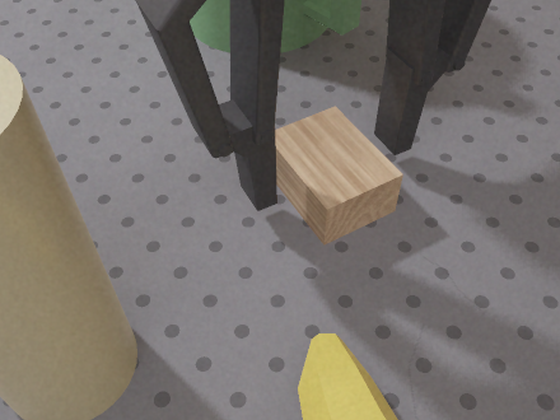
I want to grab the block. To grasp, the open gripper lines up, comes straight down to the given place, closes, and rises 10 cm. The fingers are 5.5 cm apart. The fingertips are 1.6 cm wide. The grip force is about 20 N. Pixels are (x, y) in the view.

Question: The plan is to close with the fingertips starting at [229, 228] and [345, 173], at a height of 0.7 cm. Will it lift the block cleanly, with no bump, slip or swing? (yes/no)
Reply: no
